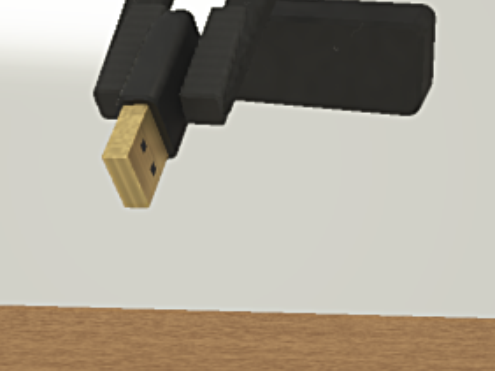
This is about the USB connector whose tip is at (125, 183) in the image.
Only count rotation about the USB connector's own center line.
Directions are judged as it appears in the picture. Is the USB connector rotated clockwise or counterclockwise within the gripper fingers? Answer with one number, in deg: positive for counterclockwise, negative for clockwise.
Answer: 6
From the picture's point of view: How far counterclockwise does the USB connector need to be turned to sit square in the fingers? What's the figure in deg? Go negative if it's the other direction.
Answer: -6
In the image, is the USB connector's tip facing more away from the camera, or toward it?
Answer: toward
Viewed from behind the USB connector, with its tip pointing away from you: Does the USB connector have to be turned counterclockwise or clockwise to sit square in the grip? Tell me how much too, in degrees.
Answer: counterclockwise, 6 degrees
